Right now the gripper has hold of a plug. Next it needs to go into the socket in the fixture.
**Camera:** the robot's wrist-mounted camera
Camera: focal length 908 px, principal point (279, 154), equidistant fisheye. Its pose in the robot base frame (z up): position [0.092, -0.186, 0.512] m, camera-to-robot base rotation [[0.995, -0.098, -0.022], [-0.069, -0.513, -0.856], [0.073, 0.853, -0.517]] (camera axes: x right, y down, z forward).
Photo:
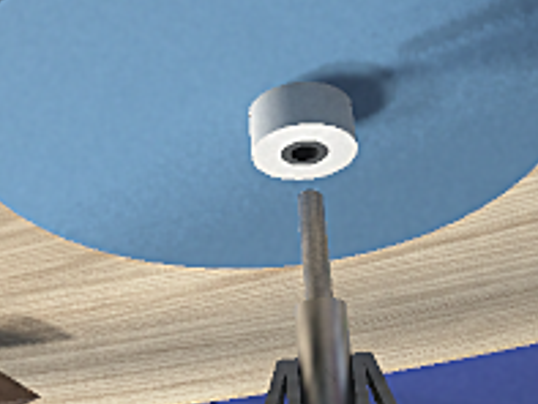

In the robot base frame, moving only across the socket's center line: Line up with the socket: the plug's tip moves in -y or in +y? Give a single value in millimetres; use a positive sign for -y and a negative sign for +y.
4.3
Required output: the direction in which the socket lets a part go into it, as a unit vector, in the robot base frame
[0.00, 0.00, -1.00]
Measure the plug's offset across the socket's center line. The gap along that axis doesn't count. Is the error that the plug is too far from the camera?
No
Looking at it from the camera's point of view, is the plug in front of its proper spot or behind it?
front
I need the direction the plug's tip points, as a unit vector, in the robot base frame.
[0.01, 0.05, -1.00]
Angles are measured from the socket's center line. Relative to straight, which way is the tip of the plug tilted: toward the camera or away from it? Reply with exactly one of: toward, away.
toward
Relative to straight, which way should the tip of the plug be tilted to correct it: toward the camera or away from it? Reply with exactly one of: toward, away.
away
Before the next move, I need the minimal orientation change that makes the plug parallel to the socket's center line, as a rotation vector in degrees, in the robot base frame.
[-3, 0, 0]
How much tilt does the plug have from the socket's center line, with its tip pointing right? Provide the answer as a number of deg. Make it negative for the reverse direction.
1
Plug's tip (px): (309, 193)
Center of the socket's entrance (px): (304, 153)
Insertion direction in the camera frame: [-0.07, -0.85, 0.52]
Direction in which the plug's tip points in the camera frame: [-0.07, -0.88, 0.47]
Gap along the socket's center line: 9.8 mm
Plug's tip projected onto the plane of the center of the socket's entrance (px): (304, 138)
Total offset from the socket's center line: 4.3 mm
